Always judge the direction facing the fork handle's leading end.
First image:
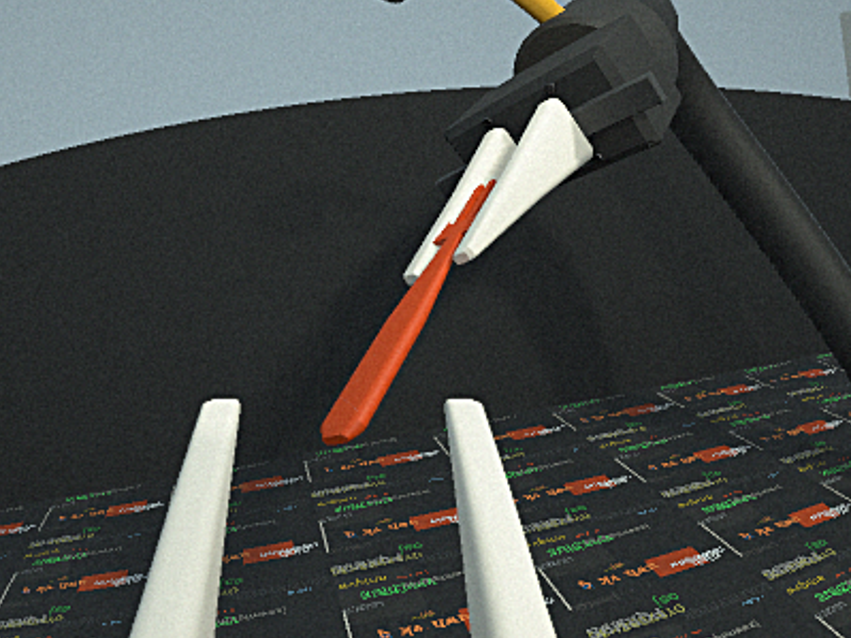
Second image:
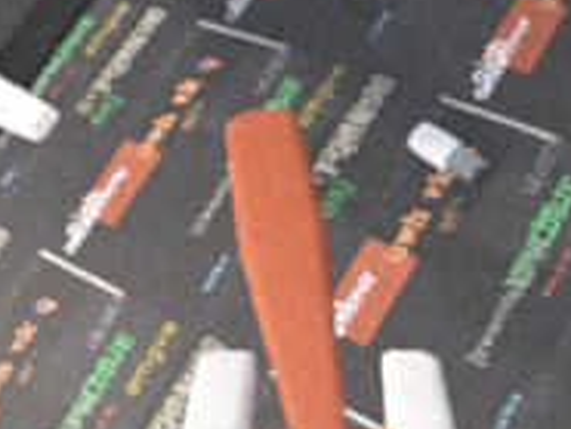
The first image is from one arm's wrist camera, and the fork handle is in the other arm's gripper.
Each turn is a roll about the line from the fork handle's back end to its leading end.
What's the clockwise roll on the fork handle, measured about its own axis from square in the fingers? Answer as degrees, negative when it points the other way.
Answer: +7
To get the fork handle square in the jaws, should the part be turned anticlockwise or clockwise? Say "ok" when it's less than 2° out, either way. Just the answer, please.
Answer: anticlockwise
